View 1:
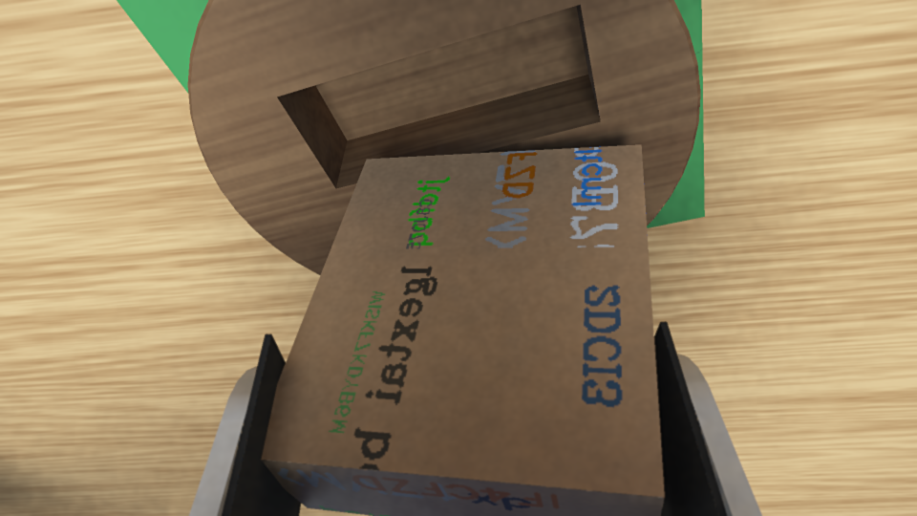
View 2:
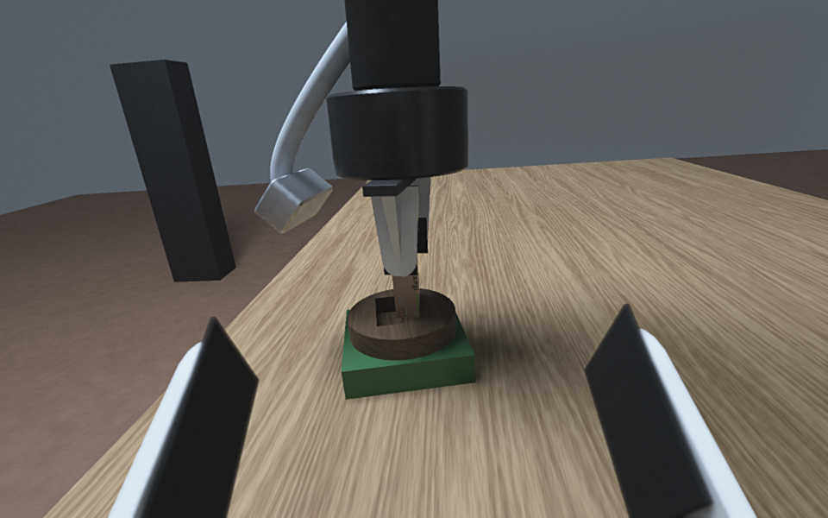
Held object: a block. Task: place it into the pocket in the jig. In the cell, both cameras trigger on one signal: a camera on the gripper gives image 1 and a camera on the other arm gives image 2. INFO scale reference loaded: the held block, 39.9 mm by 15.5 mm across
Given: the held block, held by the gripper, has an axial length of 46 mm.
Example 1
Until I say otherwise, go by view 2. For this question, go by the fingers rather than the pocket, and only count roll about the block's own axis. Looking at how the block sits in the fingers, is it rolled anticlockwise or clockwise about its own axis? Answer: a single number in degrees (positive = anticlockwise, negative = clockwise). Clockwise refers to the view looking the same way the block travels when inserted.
+10
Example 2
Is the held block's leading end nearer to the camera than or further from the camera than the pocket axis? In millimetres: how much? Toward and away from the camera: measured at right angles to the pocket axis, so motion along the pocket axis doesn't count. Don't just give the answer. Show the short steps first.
View 2: leading end at (408, 300), pocket at (388, 310)
View 1: leading end at (503, 191), pocket at (441, 109)
Let g be the gap along the axis, d the offset away from view 2's camera, and s the offset to the right in view 2
s ≈ 14.6 mm
In view 2 it looks 5.1 mm out along the axis: 0.89 g + 0.46 d - 0.01 s = 5.1
In view 1 it looks 10.3 mm across the axis (right is positive): 0.94 d + 0.35 s = 10.3
Solving: g = 3.0 mm, d = 5.5 mm
So: further, 5.5 mm
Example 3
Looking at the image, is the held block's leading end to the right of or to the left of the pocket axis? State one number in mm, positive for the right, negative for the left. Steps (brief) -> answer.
Leading end at (408, 300), pocket at (388, 310)
Gap along the axis ≈ 3.2 mm
Pushed straight in, it lands at (408, 304)
Its miss has a component of 20.8 px to the right
Scale that way ≈ 1.43 px/mm
Offset = 20.8 / 1.43 = 14.5 mm
So: +14.5
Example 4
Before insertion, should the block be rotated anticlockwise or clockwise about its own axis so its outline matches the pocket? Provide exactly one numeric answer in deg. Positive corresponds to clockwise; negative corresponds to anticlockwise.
-7
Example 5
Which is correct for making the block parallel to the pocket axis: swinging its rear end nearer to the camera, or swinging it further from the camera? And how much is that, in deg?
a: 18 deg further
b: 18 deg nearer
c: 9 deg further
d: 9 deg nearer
c
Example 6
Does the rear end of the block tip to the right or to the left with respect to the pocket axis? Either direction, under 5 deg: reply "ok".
ok
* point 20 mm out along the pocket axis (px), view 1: (435, 207)
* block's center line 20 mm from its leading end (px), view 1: (486, 296)
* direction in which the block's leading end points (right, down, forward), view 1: [0.16, -0.76, 0.63]
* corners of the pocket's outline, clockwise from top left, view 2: (375, 298), (398, 295), (403, 323), (376, 326)
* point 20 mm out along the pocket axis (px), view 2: (385, 283)
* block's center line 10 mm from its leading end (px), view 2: (407, 288)
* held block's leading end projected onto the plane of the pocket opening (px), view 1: (502, 178)
